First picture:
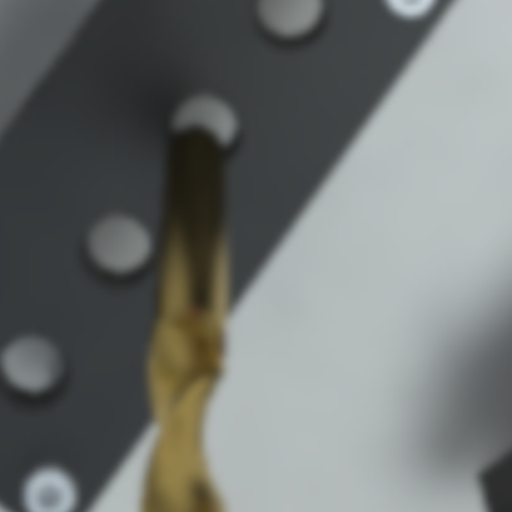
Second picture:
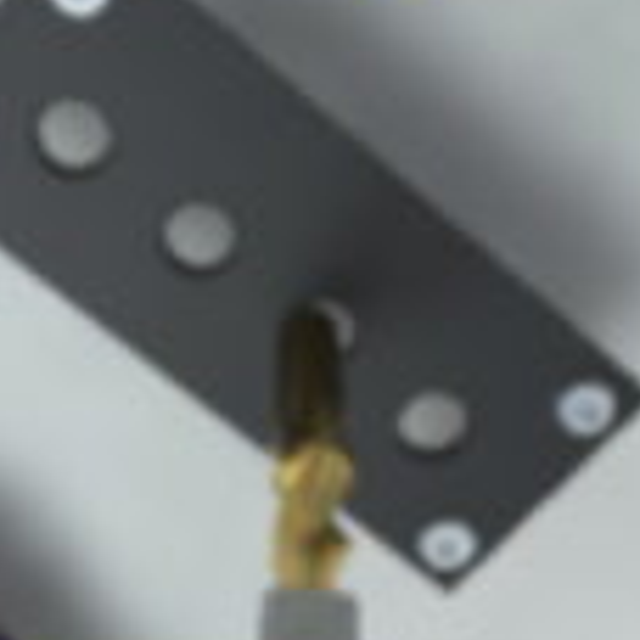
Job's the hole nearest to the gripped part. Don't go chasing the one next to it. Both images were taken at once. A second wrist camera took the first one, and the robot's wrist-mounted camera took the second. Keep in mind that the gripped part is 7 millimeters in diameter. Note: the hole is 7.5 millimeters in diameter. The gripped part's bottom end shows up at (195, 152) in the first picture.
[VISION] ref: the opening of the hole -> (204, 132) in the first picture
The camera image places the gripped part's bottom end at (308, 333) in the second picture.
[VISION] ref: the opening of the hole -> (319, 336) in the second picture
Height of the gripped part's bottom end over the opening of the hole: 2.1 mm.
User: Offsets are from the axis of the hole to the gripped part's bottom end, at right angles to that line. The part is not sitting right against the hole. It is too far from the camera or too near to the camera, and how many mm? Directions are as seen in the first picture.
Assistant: Too far from the camera, by 1.3 mm.

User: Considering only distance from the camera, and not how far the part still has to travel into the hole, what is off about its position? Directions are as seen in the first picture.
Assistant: It is too far from the camera
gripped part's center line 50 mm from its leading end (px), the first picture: (185, 456)
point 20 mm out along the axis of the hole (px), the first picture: (202, 226)
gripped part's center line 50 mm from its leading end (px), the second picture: (313, 559)
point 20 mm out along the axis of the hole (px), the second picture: (322, 410)
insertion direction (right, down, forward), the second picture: [0.02, -0.43, 0.90]
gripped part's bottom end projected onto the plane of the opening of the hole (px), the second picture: (308, 326)
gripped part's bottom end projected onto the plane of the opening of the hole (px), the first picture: (195, 143)

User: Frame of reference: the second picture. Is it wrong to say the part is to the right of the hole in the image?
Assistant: Yes

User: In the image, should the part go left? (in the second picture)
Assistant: No
